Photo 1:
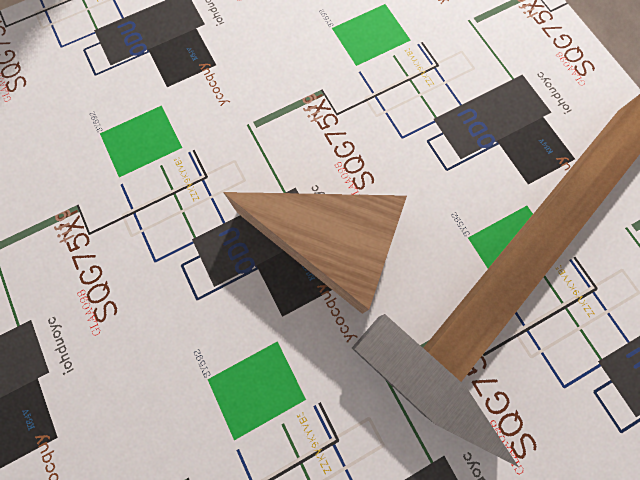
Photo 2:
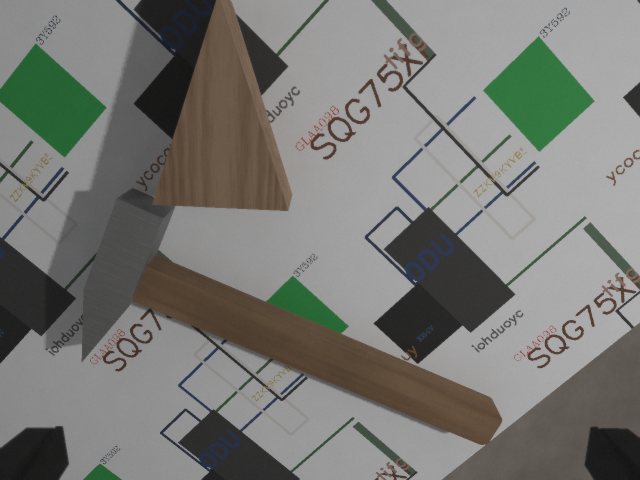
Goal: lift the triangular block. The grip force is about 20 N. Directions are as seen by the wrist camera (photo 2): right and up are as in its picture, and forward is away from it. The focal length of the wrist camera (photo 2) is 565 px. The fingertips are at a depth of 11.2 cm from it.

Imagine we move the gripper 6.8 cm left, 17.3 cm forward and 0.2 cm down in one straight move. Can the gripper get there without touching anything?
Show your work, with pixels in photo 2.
Path of the gripper's tip: (325, 444) to (187, 324)
Height above the table: 17.1 cm to 0.7 cm
After 16.9 cm, a finger hits the hammer at (82, 331).
Answer: No.

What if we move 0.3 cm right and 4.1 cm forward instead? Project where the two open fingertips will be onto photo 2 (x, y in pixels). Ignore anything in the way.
(145, 389) and (525, 389)
